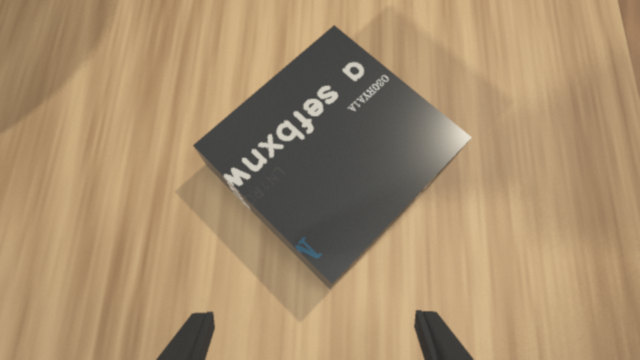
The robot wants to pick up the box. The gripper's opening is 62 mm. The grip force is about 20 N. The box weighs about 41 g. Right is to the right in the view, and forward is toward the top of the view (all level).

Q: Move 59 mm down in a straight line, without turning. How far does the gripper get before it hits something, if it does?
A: About 47 mm
